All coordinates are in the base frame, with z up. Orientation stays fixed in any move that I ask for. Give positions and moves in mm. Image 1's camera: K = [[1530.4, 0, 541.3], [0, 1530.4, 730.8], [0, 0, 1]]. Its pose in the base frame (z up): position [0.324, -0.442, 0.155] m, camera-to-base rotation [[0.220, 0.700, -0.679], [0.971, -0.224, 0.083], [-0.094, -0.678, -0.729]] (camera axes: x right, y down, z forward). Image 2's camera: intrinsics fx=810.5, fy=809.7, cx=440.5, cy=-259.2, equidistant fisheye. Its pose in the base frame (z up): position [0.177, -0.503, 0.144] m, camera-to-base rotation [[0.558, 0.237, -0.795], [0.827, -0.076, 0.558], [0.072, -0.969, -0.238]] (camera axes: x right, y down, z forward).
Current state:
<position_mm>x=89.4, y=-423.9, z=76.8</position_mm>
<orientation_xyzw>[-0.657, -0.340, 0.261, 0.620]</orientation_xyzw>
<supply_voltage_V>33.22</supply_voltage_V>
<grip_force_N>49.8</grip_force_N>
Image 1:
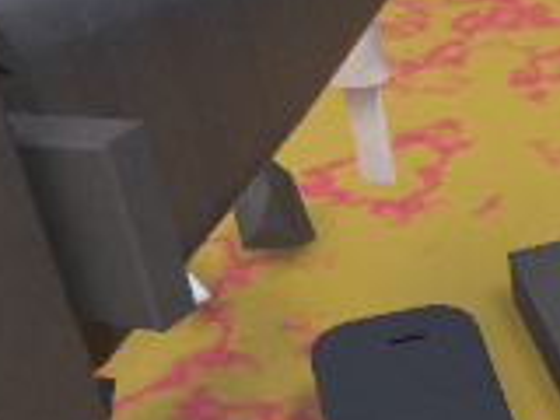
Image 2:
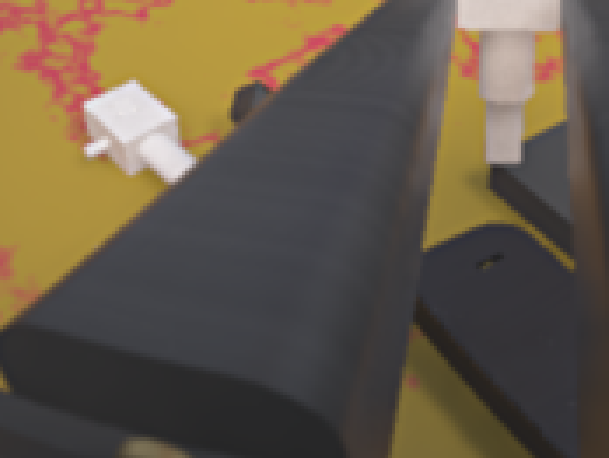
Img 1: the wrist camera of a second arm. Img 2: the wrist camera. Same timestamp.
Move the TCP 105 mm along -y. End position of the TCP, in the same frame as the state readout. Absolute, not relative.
x=89.4, y=-528.9, z=76.8
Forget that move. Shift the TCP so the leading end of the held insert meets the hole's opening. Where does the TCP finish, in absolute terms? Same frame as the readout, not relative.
x=90.6, y=-424.0, z=49.2
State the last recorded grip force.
49.8 N
